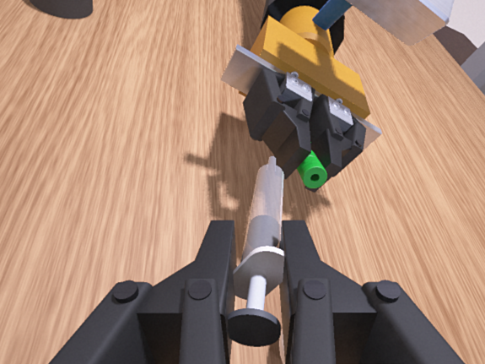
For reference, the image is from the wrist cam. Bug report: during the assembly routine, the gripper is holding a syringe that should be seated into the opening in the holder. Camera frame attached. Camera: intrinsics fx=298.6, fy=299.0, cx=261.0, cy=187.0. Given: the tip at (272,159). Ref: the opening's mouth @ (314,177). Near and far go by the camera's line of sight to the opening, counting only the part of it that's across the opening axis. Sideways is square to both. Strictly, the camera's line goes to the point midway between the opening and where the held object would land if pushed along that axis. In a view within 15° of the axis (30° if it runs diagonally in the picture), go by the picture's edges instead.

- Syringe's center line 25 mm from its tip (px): (268,191)
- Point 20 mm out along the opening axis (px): (327,199)
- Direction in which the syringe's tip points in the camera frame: [0.09, -0.56, 0.82]
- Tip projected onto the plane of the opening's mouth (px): (271,156)
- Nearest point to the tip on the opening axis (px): (316,180)
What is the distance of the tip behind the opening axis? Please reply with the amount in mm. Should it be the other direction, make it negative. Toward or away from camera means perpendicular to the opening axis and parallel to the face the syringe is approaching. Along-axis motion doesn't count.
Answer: -20
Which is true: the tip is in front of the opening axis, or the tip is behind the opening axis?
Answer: In front
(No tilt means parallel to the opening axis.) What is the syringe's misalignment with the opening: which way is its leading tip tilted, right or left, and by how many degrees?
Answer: Right, 12 degrees
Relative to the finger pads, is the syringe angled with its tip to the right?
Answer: Yes
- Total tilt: 12°
